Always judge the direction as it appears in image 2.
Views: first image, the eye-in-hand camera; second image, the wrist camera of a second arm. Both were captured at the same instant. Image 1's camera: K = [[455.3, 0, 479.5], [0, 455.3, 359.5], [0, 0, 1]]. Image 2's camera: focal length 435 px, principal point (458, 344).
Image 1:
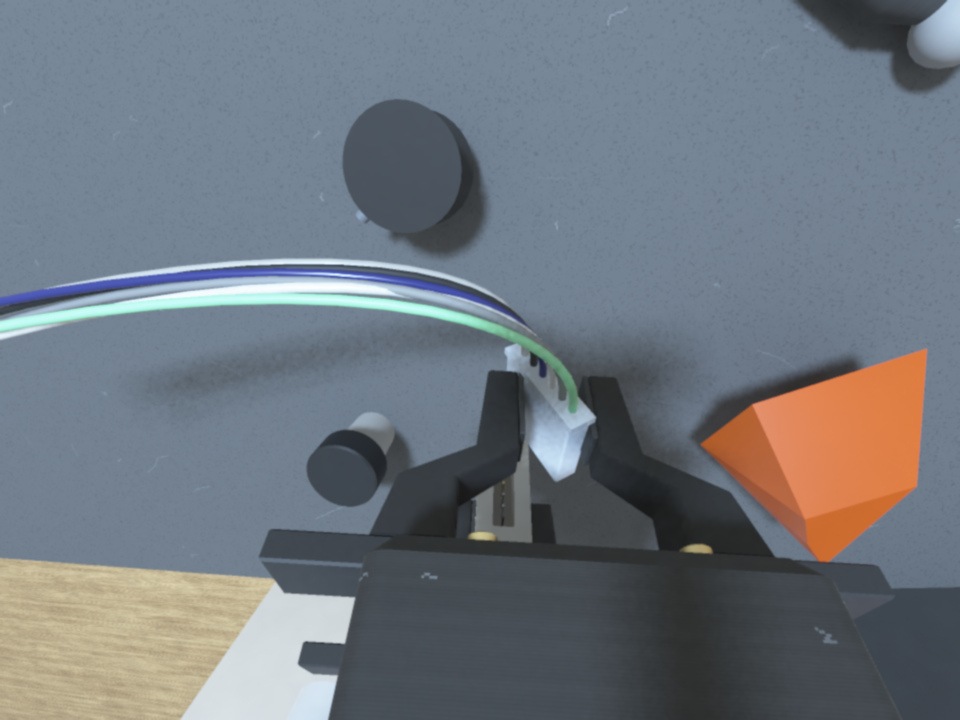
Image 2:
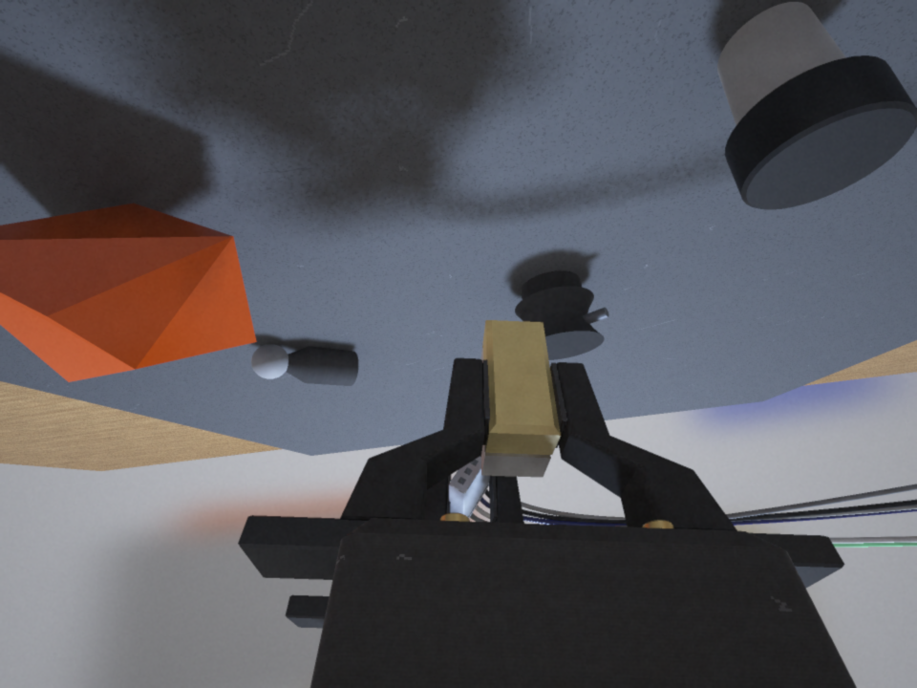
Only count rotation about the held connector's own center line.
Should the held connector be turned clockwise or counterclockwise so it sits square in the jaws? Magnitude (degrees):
Counterclockwise, 31 degrees

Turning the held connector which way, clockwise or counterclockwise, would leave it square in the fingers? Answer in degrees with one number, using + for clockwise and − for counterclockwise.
-31
